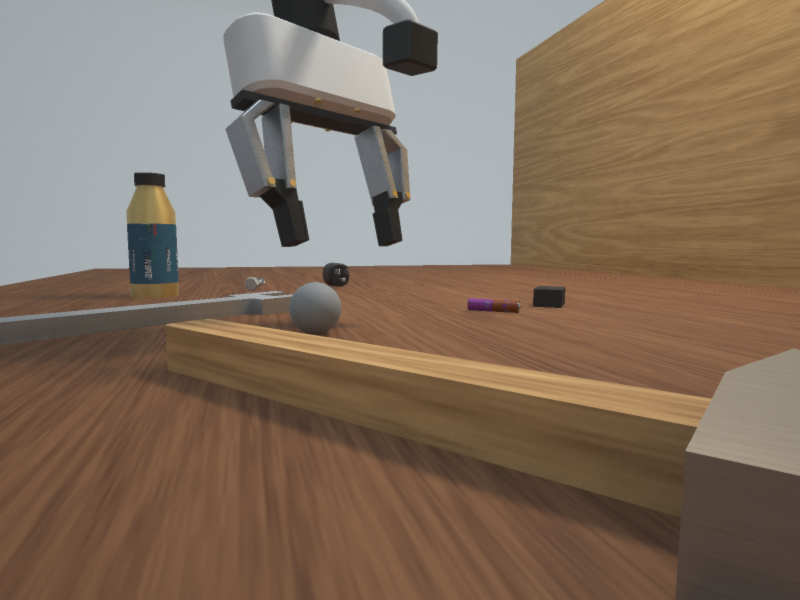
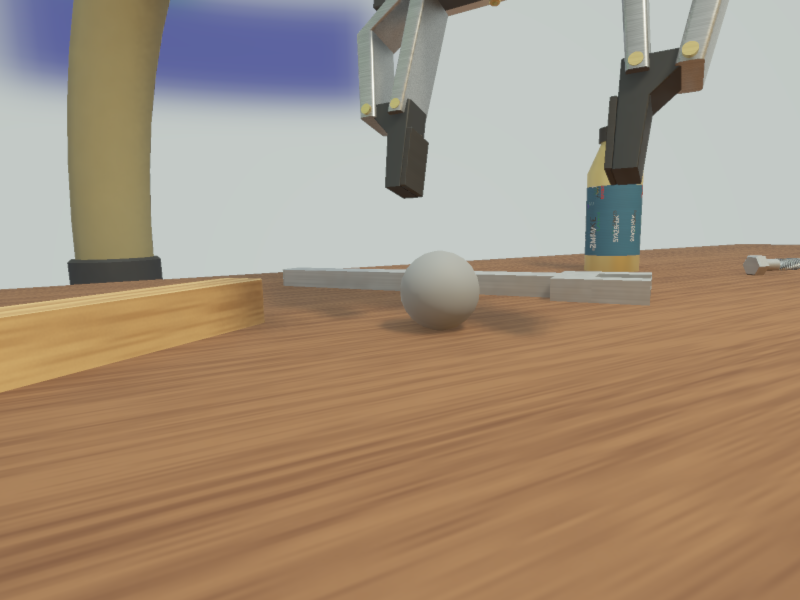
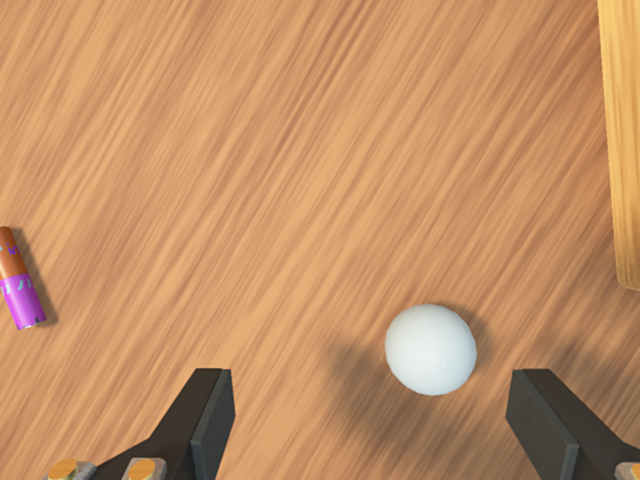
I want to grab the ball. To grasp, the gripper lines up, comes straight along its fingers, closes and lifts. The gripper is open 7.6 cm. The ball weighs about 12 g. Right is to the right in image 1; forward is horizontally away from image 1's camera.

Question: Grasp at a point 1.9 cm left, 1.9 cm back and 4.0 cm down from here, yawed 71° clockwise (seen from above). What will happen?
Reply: It's held firmly, and lifts cleanly.
